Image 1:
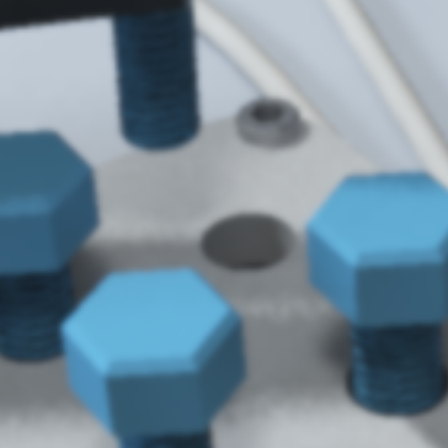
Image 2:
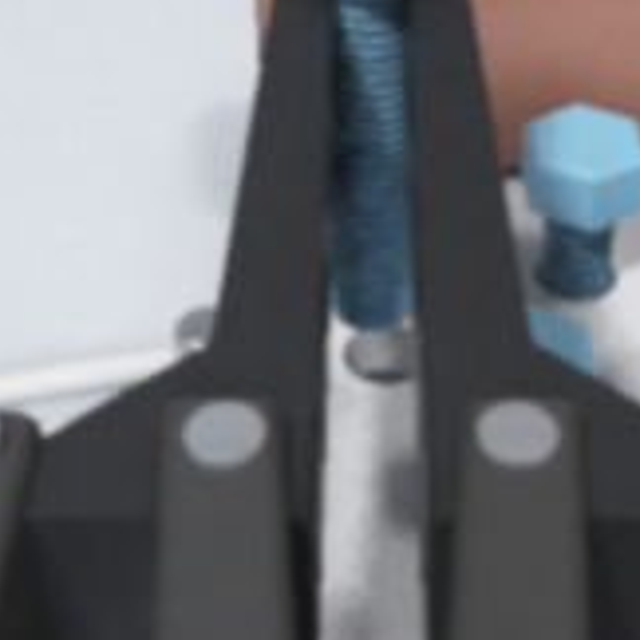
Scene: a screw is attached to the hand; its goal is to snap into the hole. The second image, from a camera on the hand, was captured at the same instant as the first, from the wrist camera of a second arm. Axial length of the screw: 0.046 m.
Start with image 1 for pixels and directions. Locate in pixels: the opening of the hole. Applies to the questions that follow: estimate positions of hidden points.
(248, 241)
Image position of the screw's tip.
(160, 130)
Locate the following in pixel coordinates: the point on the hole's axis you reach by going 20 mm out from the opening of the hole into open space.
(234, 67)
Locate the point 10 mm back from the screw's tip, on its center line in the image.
(154, 40)
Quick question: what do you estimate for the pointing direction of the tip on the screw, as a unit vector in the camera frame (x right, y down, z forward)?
[0.07, 0.85, 0.52]
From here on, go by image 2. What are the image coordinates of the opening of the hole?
(386, 354)
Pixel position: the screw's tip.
(370, 308)
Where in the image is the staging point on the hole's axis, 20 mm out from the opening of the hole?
(386, 199)
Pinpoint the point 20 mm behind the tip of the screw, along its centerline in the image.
(371, 134)
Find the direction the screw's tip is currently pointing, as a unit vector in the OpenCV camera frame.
[0.00, 0.90, 0.45]
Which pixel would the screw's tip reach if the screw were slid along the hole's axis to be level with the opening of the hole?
(370, 405)
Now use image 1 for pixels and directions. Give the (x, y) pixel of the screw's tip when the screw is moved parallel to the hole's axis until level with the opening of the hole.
(171, 235)
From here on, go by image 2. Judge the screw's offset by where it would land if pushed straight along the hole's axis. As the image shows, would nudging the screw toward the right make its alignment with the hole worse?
No
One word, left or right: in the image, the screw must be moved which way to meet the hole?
right
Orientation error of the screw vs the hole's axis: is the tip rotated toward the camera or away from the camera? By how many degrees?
2° toward
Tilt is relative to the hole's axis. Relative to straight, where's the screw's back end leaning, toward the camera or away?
It's leaning away from the camera.
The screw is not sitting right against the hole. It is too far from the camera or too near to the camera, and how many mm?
Too near to the camera, by 7.5 mm.
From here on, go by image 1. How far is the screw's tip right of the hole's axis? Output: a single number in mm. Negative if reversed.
-7.4
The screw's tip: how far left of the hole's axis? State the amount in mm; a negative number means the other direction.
+7.4
